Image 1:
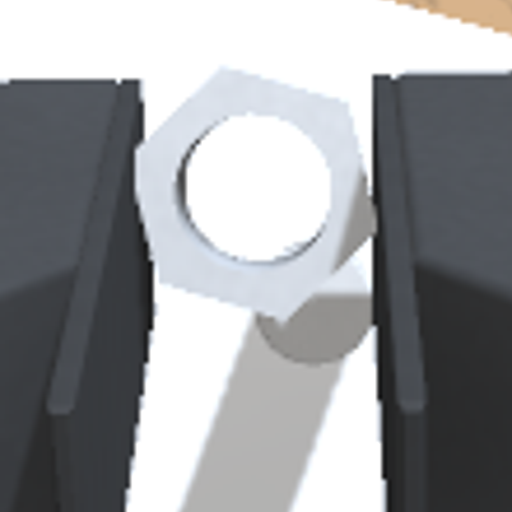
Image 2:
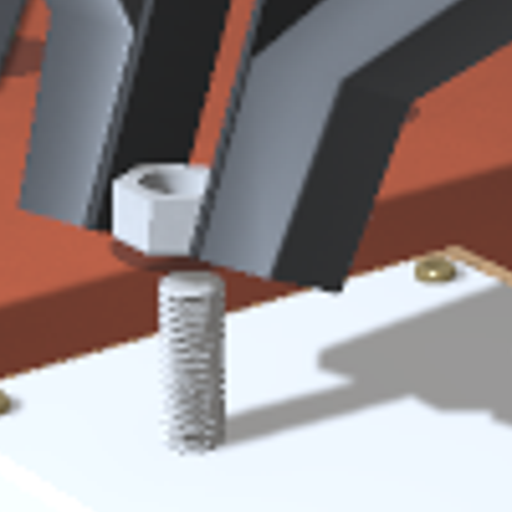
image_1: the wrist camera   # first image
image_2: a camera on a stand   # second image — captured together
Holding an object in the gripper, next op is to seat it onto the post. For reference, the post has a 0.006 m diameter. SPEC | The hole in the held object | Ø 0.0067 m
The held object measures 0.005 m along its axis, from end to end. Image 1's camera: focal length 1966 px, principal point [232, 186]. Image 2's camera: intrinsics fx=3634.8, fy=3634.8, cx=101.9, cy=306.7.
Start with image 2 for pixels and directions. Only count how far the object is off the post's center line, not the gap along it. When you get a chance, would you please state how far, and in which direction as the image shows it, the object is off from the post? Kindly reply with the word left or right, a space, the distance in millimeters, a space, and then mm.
left 1.5 mm
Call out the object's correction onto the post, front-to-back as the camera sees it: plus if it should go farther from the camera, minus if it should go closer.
+6.0 mm
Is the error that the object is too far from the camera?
No
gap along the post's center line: 6.7 mm
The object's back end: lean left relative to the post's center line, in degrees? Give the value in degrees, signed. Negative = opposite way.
-3
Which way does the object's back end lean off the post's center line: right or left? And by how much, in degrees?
3° right
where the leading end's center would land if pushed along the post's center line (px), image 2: [175, 308]
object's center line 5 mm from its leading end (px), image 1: [253, 193]
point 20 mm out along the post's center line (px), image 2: [191, 70]
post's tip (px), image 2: [192, 281]
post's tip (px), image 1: [314, 305]
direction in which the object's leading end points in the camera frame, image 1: [0.06, -0.05, 1.00]
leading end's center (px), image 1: [258, 187]
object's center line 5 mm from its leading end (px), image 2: [177, 183]
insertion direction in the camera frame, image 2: [0.01, 0.92, 0.39]
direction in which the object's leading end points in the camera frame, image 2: [-0.04, 0.93, 0.35]
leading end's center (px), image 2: [174, 237]
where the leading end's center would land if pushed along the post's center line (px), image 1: [263, 188]
